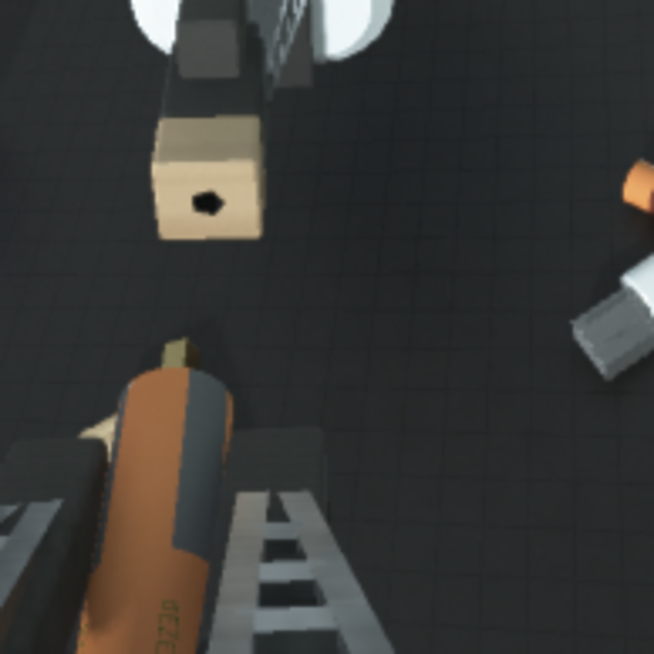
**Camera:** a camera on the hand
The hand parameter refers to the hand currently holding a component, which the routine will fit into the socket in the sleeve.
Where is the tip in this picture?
(181, 352)
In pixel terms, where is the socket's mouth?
(207, 203)
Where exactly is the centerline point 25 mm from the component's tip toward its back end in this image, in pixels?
(155, 587)
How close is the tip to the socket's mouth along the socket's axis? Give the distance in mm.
24.3 mm
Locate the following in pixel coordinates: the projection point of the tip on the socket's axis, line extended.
(189, 385)
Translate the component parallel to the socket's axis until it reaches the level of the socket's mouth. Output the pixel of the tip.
(201, 172)
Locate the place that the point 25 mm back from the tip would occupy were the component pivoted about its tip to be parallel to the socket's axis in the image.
(152, 617)
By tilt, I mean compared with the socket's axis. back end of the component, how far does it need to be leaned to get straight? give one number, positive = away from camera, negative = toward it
+8°
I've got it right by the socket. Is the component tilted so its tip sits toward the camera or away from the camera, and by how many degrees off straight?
Tip away from the camera, 8°
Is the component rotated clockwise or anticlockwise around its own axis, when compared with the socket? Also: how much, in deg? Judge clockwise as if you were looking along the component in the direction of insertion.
Unclear from this view: somewhere between 13° clockwise and 22° anticlockwise. A closer look or another angle would help.
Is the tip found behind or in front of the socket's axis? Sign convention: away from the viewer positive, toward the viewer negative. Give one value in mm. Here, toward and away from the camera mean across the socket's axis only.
-4.5
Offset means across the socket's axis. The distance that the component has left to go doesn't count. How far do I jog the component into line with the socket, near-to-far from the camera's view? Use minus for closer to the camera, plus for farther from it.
+4.5 mm
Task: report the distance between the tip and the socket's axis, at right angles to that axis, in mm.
4.7 mm
